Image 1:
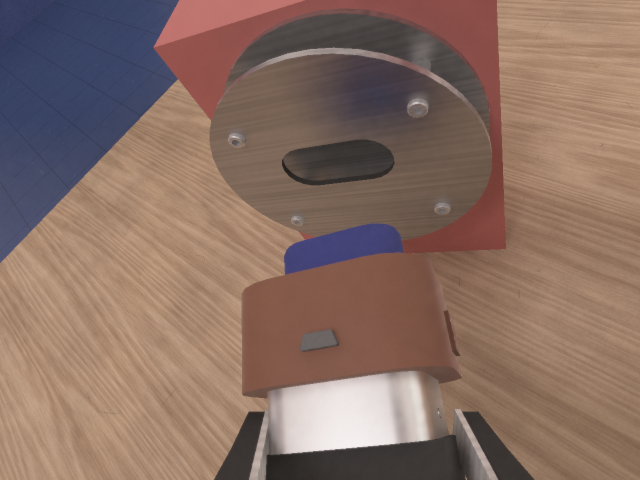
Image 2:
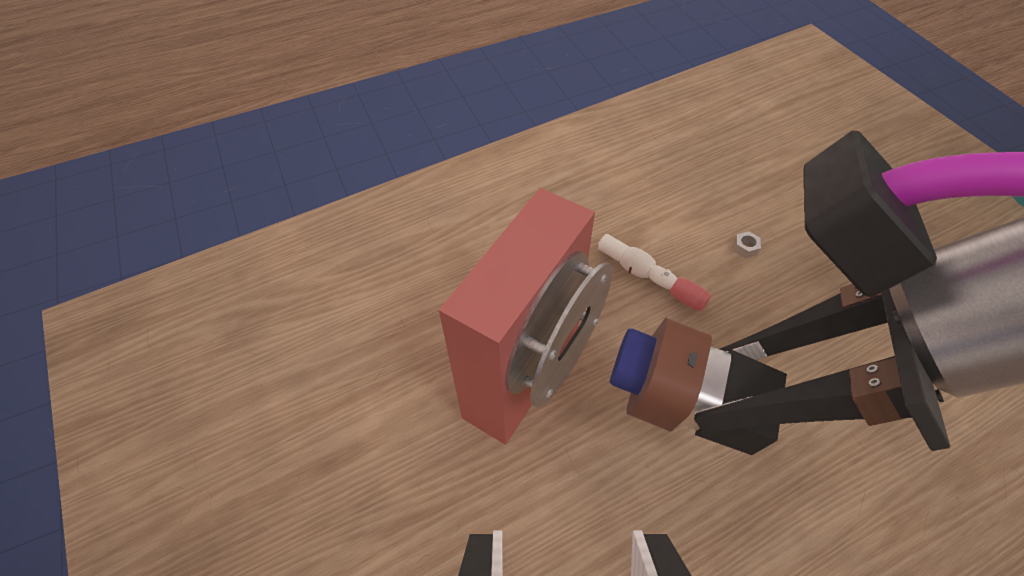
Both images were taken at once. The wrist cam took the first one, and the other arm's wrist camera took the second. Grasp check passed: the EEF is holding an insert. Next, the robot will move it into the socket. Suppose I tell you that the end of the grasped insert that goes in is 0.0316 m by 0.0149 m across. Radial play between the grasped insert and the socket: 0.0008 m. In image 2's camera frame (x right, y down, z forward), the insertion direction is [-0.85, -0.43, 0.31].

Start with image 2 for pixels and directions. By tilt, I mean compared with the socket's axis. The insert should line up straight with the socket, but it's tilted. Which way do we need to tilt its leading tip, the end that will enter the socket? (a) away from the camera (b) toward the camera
a

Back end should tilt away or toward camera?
toward

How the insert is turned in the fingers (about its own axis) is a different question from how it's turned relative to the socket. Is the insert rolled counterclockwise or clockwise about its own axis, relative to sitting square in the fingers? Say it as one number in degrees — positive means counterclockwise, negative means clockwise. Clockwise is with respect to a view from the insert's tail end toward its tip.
22

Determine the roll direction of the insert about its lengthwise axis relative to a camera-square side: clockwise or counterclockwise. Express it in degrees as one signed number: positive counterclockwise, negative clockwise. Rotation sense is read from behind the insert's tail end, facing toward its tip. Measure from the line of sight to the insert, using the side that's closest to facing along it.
-29

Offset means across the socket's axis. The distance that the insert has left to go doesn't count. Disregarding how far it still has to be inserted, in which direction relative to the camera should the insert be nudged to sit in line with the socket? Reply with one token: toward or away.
toward

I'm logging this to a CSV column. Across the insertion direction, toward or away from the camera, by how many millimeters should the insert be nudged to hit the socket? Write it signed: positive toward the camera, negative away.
5

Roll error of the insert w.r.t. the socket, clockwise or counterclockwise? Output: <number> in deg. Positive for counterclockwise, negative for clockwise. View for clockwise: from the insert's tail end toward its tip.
0

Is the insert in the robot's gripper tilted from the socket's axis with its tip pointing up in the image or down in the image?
Down

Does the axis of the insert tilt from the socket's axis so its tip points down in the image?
Yes
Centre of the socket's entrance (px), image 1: [336, 164]
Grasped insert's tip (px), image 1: [340, 243]
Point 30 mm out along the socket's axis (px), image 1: [319, 257]
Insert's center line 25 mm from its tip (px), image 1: [351, 338]
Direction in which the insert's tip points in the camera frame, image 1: [-0.09, -0.90, 0.42]
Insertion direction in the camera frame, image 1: [0.15, -0.86, 0.48]
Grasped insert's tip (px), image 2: [619, 355]
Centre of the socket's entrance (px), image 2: [574, 333]
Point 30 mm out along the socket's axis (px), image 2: [629, 361]
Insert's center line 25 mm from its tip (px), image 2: [667, 374]
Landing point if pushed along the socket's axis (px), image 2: [576, 333]
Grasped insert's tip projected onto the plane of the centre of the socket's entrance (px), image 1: [351, 173]

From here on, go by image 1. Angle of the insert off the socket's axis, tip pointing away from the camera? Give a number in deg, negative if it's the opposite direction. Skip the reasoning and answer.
-3
